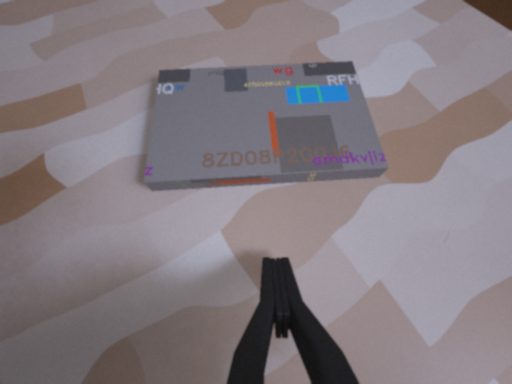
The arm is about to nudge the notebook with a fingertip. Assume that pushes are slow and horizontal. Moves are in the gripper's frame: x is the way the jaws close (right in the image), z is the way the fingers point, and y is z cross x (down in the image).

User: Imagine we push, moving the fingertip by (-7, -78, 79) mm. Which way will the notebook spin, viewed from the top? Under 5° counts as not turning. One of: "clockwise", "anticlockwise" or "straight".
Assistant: straight

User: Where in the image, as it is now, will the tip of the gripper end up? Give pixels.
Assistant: (259, 100)

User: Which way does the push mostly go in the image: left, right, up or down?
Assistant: up

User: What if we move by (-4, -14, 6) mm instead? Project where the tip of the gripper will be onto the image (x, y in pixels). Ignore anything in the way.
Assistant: (267, 236)
